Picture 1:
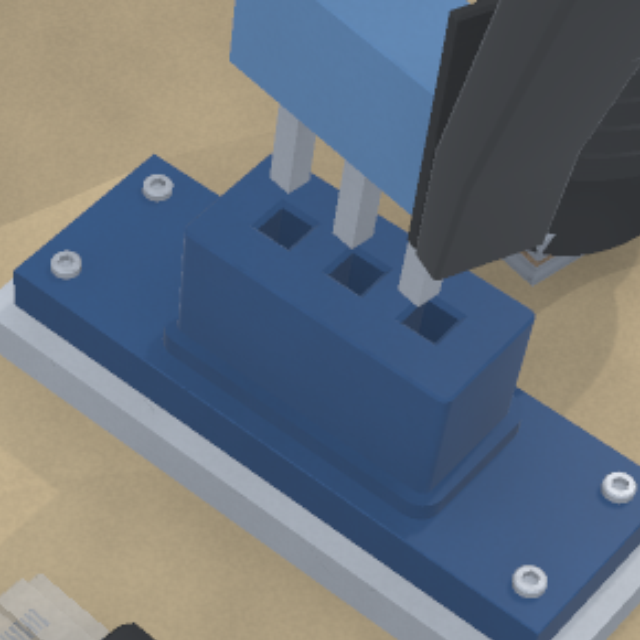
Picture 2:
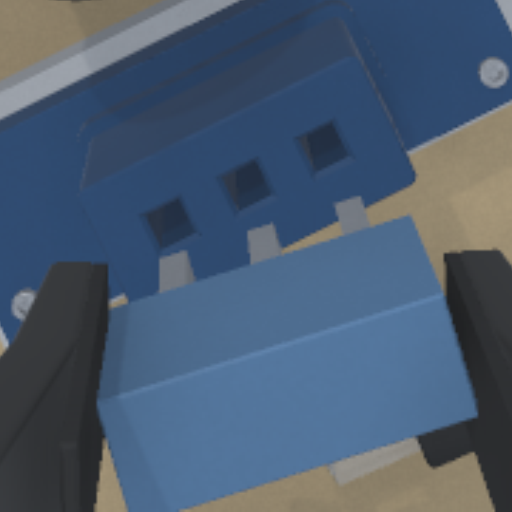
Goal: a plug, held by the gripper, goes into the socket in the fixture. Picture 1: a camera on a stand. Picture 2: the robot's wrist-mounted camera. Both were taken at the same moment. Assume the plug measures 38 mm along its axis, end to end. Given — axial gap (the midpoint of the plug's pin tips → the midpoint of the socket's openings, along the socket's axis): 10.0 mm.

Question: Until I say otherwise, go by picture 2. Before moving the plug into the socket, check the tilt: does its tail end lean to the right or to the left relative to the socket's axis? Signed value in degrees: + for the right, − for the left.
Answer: 1
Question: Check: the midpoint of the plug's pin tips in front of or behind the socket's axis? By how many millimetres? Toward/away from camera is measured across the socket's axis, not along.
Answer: behind, 2.9 mm
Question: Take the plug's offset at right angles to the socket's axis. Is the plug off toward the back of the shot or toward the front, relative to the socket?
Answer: Toward the back
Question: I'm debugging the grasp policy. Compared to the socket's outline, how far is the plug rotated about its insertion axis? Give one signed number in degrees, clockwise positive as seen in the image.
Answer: 9°
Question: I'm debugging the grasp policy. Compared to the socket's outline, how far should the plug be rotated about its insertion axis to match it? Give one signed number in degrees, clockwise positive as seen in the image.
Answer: -9°
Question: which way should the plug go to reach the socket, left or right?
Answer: left
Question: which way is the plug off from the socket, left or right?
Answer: right
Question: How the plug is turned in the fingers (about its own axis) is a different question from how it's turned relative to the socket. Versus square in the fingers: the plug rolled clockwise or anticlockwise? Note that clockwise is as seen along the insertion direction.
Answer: anticlockwise
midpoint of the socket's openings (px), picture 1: (357, 270)
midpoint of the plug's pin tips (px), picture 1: (352, 234)
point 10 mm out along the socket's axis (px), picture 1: (366, 218)
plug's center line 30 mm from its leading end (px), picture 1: (384, 57)
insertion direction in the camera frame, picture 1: [0.03, 0.54, 0.84]
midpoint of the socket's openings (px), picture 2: (247, 188)
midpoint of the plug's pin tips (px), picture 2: (264, 240)
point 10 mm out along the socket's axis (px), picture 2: (250, 219)
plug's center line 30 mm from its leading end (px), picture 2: (282, 365)
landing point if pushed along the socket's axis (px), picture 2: (260, 207)
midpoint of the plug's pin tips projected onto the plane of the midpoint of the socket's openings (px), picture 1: (344, 286)
